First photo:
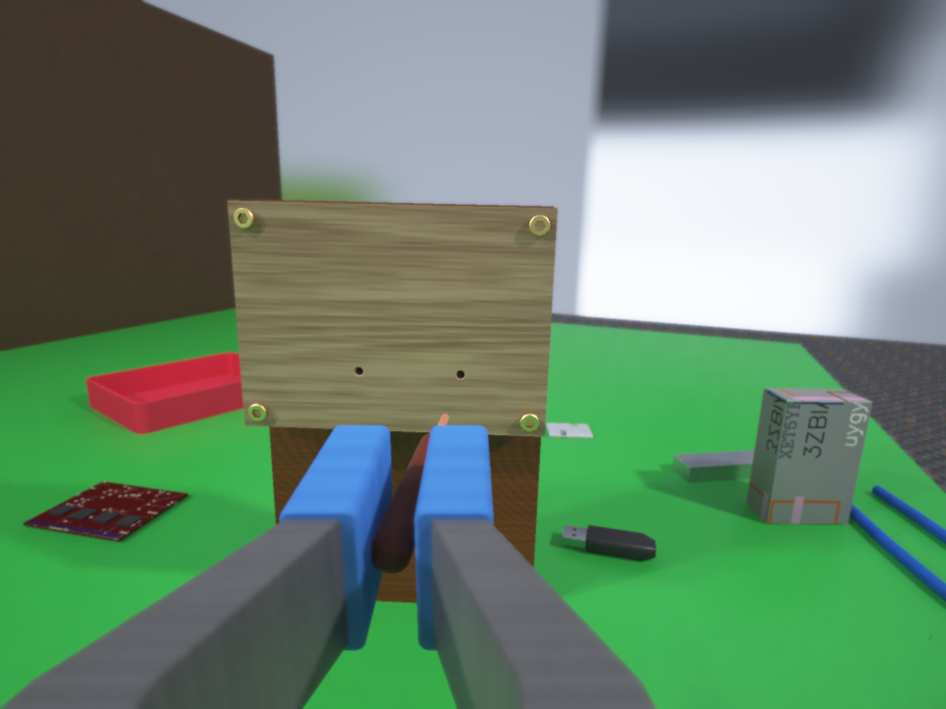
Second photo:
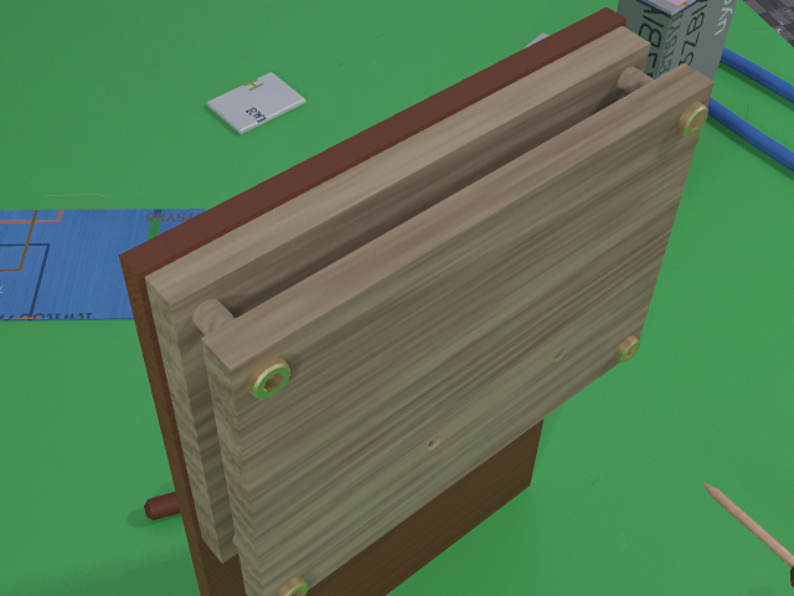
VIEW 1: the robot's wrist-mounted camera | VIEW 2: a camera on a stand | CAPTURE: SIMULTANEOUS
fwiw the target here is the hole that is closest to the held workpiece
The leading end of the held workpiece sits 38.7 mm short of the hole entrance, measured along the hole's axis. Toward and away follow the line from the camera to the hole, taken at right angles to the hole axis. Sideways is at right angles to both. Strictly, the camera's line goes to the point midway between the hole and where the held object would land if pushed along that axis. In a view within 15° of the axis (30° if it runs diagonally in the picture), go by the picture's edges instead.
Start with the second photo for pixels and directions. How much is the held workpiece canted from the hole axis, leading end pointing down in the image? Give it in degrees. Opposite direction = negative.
-1
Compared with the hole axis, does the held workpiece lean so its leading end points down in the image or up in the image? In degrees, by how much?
up, 1°
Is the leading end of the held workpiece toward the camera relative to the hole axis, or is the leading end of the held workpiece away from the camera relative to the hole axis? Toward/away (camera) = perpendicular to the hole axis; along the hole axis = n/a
toward
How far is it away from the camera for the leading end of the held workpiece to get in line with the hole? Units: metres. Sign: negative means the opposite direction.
+0.0008
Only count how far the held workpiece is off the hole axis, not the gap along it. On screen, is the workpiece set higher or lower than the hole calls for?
lower
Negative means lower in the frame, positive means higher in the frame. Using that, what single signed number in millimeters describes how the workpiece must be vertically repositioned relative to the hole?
+1.1 mm
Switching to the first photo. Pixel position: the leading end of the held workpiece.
[446, 413]
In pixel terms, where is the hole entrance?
[460, 375]
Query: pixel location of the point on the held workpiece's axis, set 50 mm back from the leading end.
[410, 501]
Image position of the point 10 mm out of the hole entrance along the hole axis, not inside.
[458, 383]
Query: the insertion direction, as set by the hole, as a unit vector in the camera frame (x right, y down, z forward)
[0.04, -0.23, 0.97]
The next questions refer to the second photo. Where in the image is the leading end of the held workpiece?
[702, 482]
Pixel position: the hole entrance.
[560, 355]
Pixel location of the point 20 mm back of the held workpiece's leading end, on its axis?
[788, 558]
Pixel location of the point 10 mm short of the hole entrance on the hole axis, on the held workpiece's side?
[595, 385]
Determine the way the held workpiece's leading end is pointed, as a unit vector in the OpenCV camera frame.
[-0.61, -0.58, 0.54]
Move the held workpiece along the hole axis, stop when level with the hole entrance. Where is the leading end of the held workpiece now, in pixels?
[555, 358]
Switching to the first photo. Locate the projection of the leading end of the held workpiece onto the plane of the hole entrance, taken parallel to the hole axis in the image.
[456, 374]
